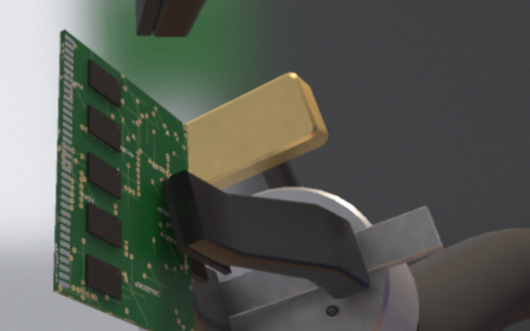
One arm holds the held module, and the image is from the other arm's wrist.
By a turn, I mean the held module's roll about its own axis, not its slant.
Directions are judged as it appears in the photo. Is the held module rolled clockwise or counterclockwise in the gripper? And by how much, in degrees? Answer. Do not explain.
Clockwise, 10 degrees
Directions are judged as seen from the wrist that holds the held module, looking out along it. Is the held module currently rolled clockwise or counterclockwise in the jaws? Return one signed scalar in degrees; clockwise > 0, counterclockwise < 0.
-10
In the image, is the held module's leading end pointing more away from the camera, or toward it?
Toward
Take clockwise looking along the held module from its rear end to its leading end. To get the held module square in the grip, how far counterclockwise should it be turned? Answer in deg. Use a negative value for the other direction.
-10
